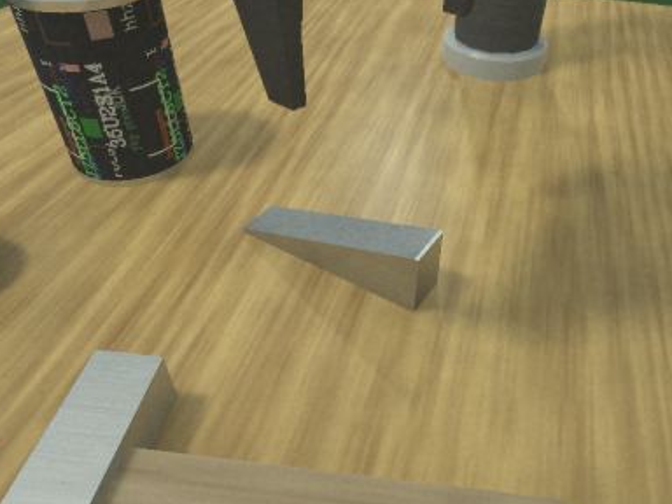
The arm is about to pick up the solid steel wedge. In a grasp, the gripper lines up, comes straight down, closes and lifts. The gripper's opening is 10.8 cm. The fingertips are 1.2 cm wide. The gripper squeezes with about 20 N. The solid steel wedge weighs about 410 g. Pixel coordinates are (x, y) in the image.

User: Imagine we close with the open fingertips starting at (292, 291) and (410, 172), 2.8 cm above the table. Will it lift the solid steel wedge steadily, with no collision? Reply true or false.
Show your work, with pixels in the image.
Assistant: Way in: clear.
Between the pads: nothing. They close 0.3 cm short of it.
Answer: false
